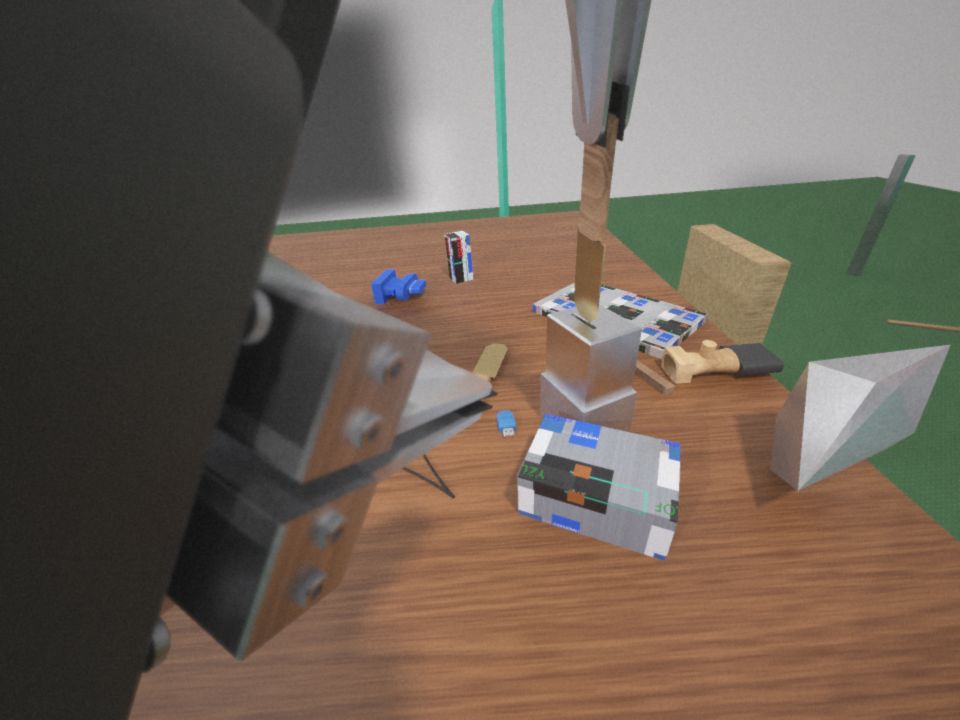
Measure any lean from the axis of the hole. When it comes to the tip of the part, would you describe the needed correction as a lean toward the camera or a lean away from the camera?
Toward

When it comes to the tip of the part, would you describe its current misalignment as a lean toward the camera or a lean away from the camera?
Away

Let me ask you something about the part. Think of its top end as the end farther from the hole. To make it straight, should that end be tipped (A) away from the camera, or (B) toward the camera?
A
